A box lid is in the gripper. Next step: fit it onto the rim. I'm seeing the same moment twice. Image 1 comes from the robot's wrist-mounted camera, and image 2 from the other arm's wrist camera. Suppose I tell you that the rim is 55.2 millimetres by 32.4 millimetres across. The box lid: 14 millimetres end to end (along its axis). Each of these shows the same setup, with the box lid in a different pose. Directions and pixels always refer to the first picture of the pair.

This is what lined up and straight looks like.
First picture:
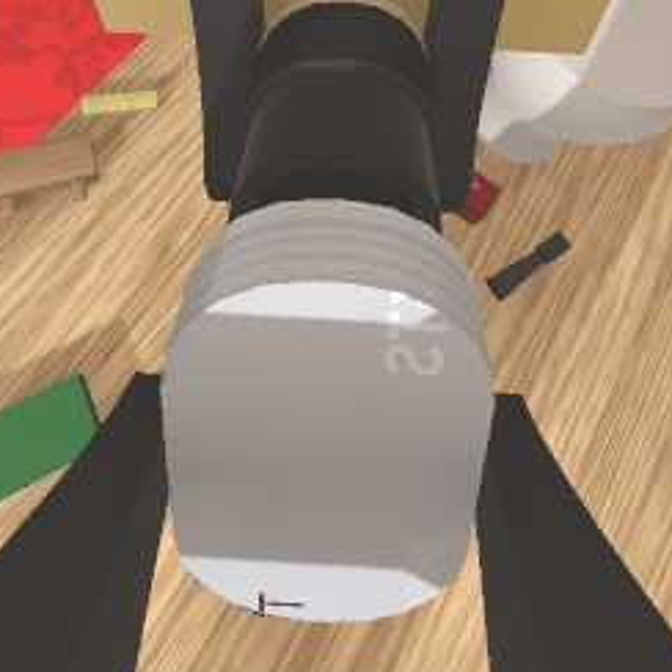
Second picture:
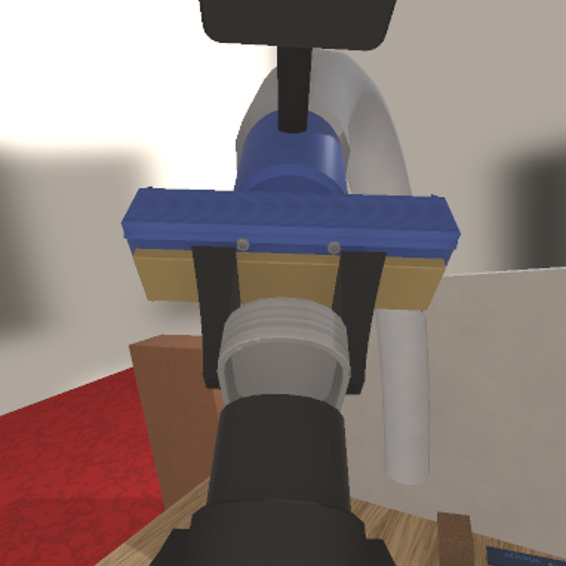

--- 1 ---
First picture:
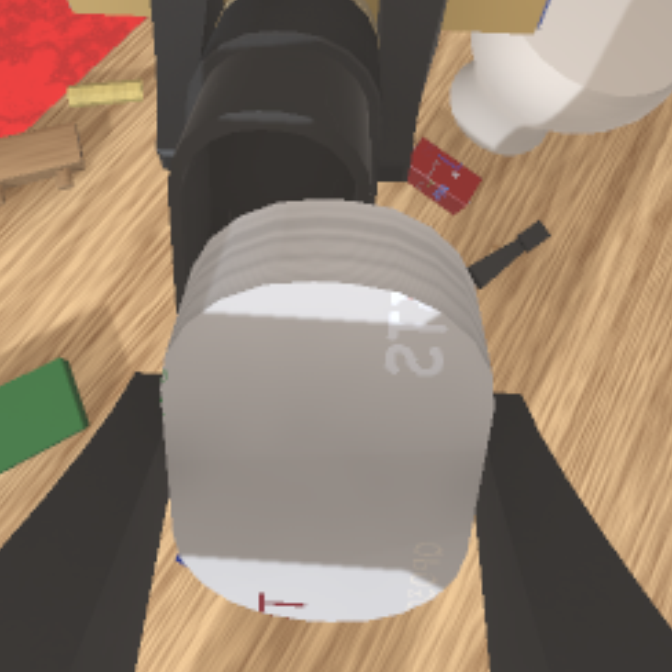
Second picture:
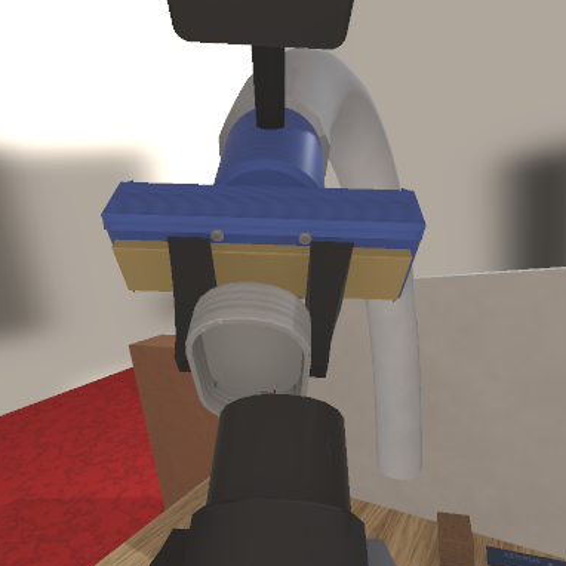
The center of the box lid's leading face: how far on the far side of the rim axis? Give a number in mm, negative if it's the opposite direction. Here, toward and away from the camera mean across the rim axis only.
0.9
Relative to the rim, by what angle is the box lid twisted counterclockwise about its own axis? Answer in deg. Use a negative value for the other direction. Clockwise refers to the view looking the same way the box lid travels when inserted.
0
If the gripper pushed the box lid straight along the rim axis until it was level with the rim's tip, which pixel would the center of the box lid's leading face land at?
[333, 266]
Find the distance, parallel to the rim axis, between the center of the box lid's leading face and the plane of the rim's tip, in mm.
21.8 mm

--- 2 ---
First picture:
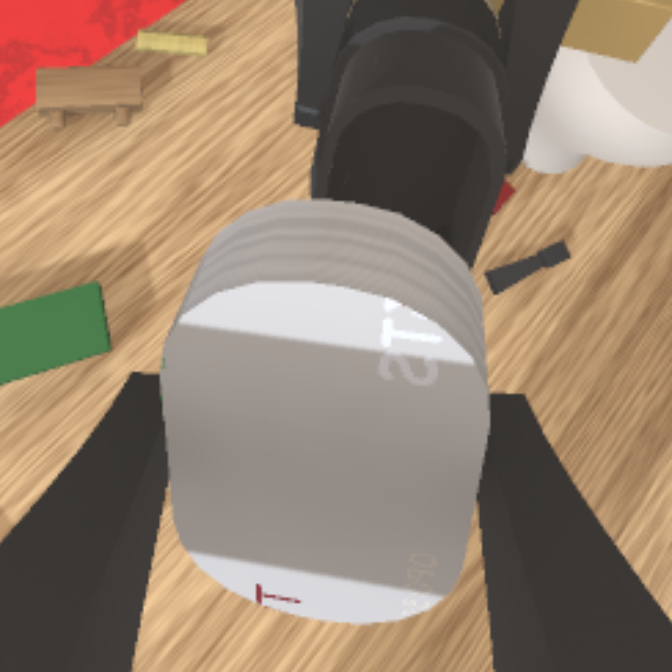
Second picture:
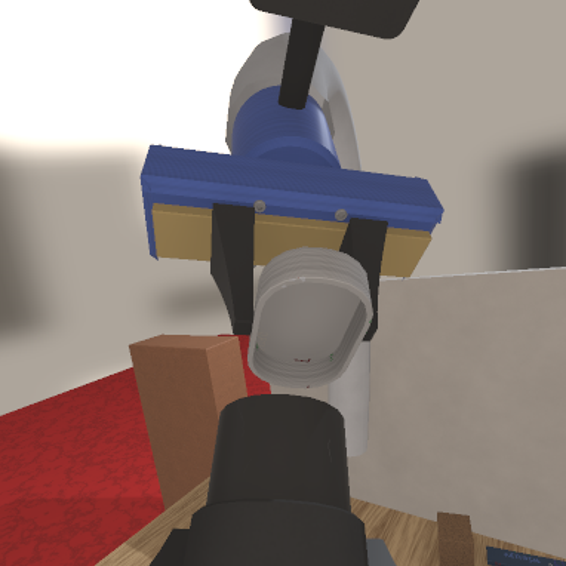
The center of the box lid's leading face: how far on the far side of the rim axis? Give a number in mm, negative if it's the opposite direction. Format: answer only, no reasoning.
-0.7
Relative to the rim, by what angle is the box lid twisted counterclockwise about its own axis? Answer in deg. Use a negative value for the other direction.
9
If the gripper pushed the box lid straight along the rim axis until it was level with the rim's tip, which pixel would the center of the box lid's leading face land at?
[360, 208]
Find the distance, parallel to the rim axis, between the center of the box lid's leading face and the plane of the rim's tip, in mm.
37.4 mm

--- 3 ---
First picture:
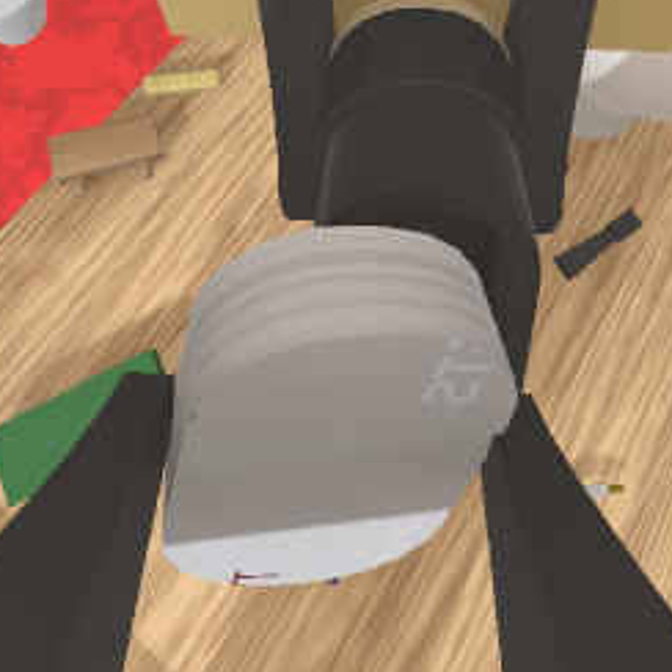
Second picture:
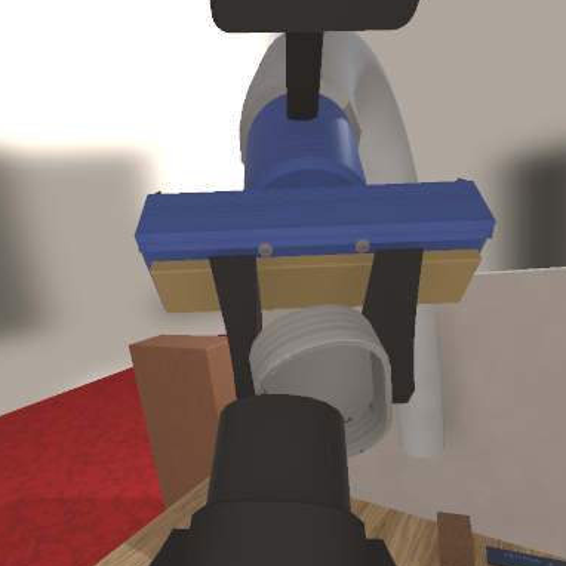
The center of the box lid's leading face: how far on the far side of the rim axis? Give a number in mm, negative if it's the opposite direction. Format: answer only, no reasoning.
-1.9
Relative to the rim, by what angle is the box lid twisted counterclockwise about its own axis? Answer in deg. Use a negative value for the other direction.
-13
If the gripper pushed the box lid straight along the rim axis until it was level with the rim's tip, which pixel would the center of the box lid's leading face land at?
[323, 318]
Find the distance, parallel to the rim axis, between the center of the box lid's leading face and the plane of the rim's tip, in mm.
9.2 mm

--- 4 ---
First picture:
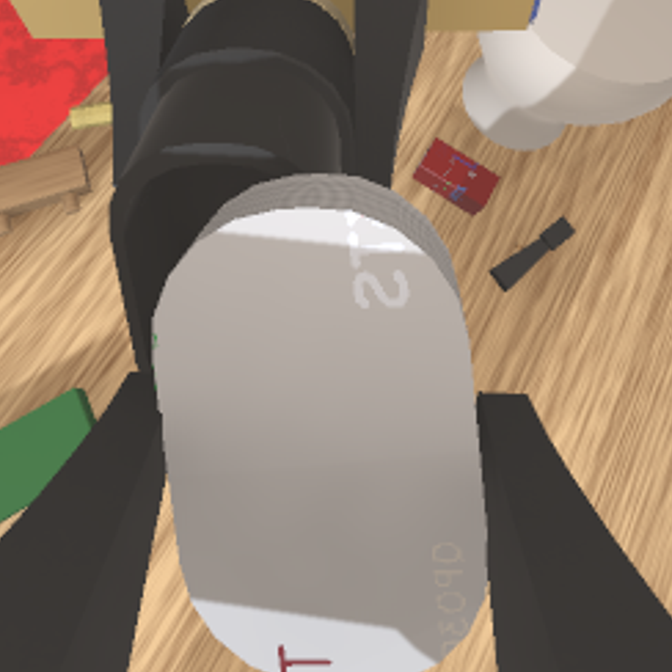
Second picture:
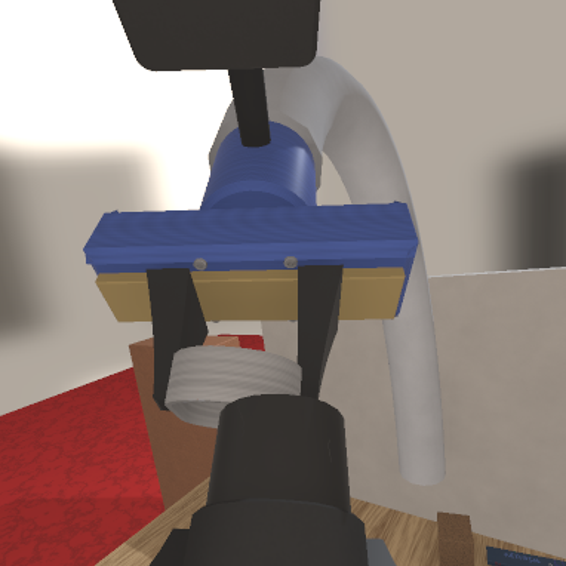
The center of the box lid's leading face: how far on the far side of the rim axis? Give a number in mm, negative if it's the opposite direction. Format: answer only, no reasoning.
3.5
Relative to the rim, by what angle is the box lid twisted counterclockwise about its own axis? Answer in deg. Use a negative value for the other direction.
5
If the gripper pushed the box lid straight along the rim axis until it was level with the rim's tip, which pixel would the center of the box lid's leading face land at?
[332, 330]
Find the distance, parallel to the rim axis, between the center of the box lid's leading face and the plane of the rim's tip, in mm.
9.9 mm
